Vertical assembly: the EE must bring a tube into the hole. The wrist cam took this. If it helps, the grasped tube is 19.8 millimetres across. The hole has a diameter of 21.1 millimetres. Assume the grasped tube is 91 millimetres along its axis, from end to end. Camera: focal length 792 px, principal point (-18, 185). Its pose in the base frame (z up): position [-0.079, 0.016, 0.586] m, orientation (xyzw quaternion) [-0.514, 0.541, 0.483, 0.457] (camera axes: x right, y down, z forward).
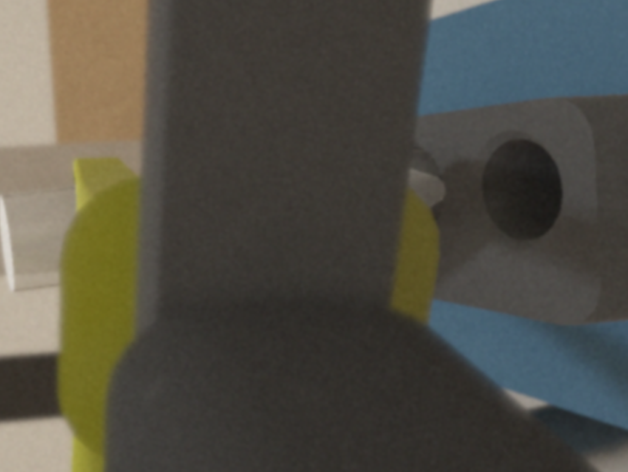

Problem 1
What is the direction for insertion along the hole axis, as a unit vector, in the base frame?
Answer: [0.00, 0.00, -1.00]
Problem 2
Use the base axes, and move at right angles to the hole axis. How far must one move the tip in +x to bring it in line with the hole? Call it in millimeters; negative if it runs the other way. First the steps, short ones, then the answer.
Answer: Move down in the image ≈ 1.2 mm, along [-1.00, -0.04, 0.00]
Move away from the camera ≈ -4.4 mm, along [-0.04, 1.00, 0.00]
x: 1.2 × -1.0 + -4.4 × -0.04 = -1.0 mm
Answer: -1.0
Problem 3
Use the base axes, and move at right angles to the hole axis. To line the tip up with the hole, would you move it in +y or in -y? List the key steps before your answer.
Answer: Move down in the image ≈ 1.2 mm, along [-1.00, -0.04, 0.00]
Move away from the camera ≈ -4.4 mm, along [-0.04, 1.00, 0.00]
y: 1.2 × -0.04 + -4.4 × 1.0 = -4.4 mm
Answer: -y
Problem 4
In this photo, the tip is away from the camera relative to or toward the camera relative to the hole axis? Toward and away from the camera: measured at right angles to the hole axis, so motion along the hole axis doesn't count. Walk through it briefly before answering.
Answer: Tip at (436, 188), hole at (512, 190)
Gap along the axis ≈ 13.5 mm
Pushed straight in, it lands at (496, 185)
Its miss has a component of 16.0 px away from the camera
Scale that way ≈ 3.68 px/mm
Offset = 16.0 / 3.68 = 4.3 mm
Answer: away
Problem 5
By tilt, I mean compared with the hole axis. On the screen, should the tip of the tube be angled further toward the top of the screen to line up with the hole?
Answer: No
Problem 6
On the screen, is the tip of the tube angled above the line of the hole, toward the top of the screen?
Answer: Yes
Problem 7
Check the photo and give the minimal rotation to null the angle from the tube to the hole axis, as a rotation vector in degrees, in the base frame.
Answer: [3, 4, 0]
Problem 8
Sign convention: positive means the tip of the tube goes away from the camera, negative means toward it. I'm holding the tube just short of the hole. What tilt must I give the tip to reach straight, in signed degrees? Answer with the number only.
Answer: 3
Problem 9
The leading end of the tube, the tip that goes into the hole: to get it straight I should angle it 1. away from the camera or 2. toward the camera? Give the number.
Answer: 1
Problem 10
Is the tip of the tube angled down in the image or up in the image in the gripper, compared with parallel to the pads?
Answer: up
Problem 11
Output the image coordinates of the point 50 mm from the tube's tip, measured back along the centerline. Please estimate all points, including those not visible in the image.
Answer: (204, 218)
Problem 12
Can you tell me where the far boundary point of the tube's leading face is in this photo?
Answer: (429, 189)
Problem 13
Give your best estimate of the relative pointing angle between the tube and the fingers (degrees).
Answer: 84°
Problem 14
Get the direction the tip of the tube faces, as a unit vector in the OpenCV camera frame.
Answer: [0.99, -0.12, 0.06]
